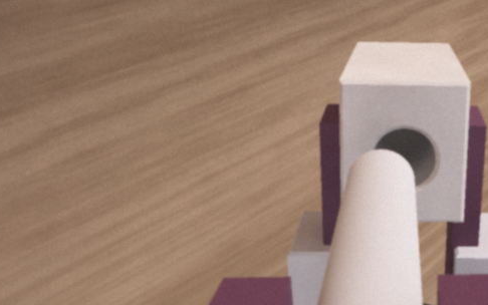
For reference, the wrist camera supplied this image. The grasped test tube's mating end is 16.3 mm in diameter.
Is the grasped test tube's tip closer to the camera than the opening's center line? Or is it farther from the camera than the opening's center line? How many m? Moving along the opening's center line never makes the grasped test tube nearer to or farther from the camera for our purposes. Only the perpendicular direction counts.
Farther, 0.0006 m
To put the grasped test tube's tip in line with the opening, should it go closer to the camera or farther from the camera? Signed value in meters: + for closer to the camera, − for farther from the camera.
+0.0006
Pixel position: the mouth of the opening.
x=404, y=160
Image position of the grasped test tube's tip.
x=380, y=179
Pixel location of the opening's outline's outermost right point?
x=436, y=161
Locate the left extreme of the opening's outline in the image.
x=372, y=159
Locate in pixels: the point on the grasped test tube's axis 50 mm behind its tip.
x=371, y=289
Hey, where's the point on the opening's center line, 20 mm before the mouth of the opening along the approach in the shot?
x=404, y=188
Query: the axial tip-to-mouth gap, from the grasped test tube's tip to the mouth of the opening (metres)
0.0135 m
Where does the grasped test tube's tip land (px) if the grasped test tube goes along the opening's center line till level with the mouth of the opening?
x=382, y=161
